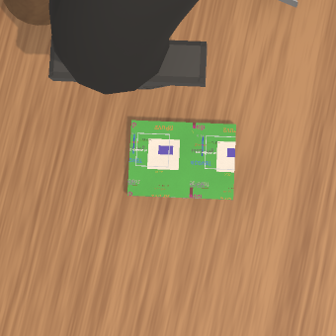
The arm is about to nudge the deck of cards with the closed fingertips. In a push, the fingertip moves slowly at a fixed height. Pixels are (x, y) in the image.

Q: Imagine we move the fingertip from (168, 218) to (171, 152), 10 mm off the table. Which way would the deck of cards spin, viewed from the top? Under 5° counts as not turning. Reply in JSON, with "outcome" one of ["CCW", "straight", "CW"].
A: {"outcome": "CW"}
